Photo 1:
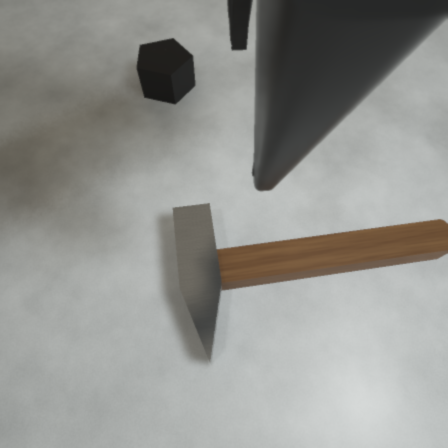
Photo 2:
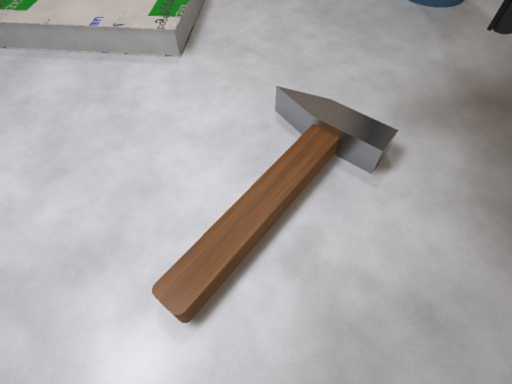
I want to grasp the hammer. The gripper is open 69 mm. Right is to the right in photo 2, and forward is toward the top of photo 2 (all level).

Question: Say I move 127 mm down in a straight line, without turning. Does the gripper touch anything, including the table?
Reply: Yes
